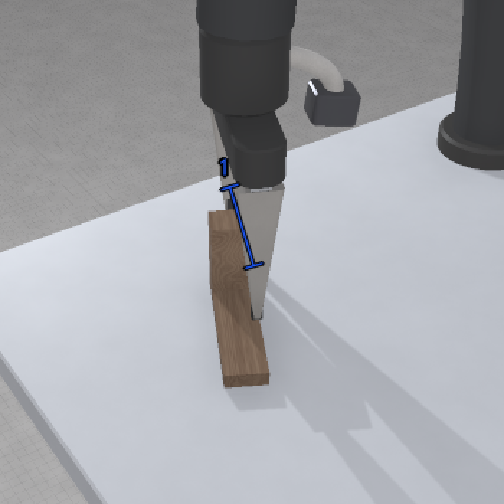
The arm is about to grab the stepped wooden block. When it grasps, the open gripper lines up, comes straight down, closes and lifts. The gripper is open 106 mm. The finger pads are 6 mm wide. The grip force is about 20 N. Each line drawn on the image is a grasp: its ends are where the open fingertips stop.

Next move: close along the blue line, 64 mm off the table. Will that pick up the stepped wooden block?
Yes.
